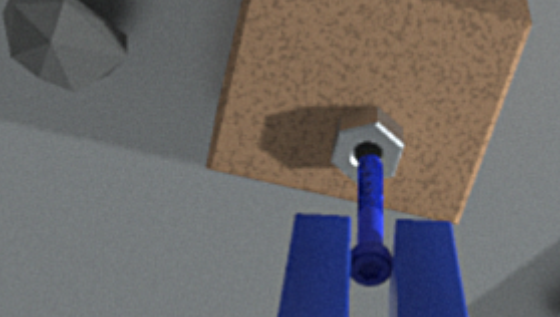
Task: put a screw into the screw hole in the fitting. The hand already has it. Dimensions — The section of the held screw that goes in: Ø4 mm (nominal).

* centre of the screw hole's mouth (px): [367, 155]
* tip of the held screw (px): [370, 165]
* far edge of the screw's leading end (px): [370, 176]
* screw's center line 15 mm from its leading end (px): [370, 219]
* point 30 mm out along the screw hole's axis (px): [366, 264]
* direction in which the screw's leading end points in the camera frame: [0.04, -0.58, 0.82]
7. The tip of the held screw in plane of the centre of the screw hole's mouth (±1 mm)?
no
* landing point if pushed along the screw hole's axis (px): [370, 141]
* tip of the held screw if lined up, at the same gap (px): [367, 179]
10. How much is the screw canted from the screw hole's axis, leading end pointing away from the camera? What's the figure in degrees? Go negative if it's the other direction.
0
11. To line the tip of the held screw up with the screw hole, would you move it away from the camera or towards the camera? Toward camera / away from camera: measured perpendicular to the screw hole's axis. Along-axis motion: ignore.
away
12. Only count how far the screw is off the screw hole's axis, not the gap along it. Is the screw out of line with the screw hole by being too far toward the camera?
Yes
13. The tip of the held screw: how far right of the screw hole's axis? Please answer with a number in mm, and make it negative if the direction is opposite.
0
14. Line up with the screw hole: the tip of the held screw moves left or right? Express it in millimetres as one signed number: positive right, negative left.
0
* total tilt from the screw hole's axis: 0 degrees
